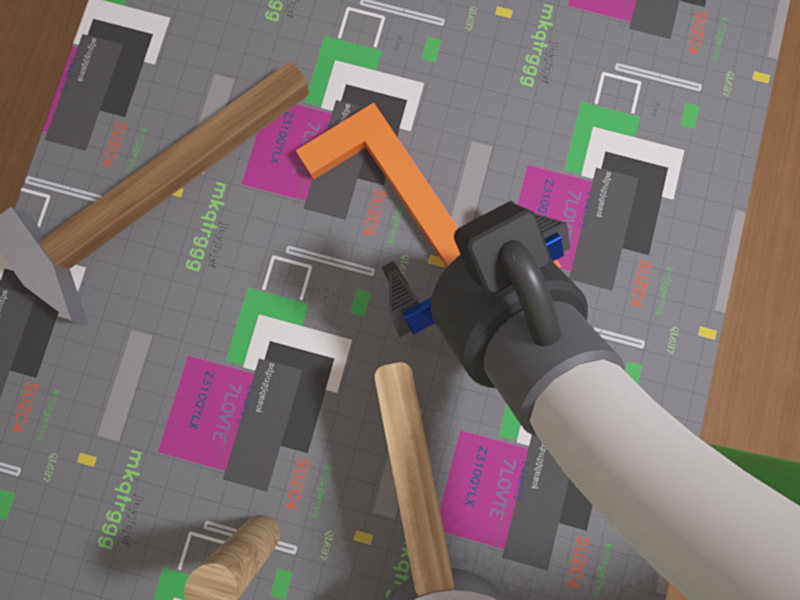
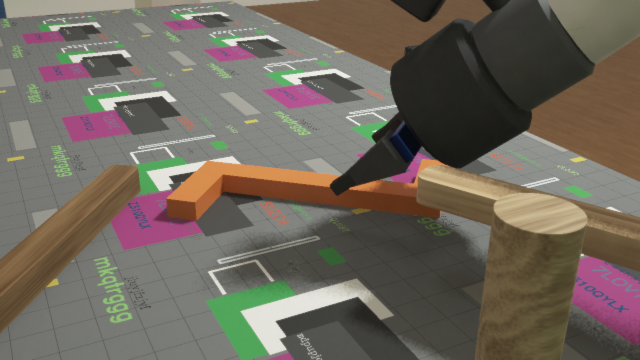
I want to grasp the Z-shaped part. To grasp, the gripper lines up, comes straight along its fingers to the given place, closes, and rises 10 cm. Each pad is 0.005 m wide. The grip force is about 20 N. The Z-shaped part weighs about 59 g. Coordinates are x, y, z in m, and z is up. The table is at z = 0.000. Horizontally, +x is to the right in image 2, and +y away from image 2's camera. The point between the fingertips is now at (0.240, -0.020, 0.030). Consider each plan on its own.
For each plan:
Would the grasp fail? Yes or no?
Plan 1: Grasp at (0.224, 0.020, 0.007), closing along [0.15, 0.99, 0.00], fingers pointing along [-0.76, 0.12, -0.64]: Yes
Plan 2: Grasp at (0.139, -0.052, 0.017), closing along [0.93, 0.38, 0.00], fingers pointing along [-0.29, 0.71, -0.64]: Yes
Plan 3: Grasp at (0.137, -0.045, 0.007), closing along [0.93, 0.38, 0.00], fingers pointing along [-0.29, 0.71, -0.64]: Yes
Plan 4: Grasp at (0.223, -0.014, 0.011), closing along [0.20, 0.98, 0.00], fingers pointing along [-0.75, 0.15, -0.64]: No
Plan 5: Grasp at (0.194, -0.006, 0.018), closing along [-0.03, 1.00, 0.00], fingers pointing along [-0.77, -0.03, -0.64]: Yes
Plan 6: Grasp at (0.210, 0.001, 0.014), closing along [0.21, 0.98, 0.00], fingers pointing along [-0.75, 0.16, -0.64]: No
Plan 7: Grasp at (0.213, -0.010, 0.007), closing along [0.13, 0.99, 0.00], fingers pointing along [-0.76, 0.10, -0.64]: No
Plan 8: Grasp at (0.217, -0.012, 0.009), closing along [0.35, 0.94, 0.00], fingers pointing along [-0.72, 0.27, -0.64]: No
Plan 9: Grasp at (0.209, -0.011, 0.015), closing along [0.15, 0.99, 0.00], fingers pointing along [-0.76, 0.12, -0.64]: Yes
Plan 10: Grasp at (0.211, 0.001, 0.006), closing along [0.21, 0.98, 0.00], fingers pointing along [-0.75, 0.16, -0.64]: No
